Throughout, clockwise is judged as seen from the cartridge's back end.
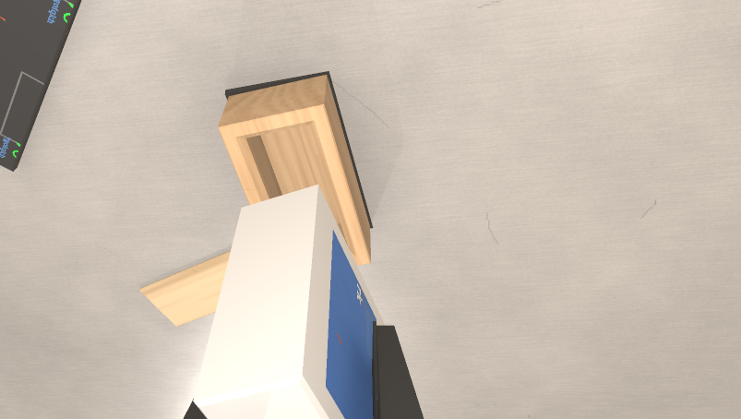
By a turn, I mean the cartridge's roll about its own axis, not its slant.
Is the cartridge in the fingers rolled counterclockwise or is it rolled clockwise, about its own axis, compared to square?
counterclockwise
